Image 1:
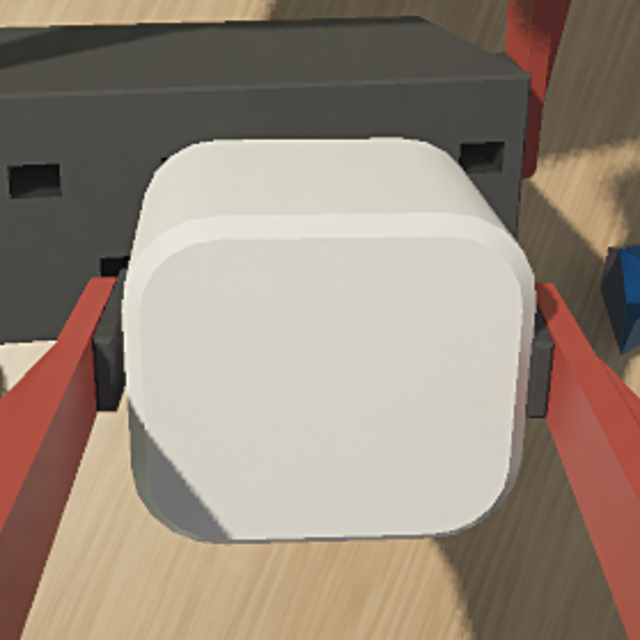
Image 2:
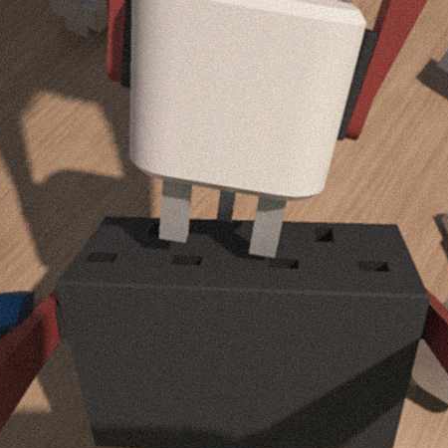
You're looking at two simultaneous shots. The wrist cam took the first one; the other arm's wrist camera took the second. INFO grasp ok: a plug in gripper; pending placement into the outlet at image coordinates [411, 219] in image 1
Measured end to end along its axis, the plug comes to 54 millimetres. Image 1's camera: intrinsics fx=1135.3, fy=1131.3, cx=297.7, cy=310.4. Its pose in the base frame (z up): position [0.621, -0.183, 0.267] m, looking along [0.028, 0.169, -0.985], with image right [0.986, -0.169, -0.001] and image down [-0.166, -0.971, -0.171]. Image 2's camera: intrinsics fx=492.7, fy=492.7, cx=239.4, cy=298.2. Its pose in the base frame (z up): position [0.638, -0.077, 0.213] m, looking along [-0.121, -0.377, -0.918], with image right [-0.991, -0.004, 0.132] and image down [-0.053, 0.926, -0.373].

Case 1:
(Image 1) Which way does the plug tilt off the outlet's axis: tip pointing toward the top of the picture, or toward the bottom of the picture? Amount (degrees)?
1.3° down

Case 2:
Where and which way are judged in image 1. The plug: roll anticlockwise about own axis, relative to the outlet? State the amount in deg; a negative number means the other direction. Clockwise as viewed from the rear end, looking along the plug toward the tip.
0.0

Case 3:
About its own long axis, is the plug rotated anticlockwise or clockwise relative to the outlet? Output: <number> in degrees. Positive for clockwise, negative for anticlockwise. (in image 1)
0.0

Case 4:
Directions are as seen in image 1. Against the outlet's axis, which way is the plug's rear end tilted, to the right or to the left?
Left

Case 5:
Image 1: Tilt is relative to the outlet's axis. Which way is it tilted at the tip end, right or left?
right
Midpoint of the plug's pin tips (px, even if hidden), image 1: (300, 236)
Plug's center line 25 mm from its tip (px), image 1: (311, 296)
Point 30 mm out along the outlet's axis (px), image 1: (478, 290)
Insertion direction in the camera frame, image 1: [-0.21, -0.39, 0.90]
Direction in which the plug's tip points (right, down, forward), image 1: [-0.06, -0.38, 0.92]
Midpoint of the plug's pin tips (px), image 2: (222, 228)
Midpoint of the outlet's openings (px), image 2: (152, 241)
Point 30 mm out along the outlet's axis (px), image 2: (139, 127)
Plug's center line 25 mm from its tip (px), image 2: (235, 133)
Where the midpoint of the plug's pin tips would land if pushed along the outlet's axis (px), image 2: (222, 244)
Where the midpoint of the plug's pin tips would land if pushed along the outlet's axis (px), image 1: (293, 226)
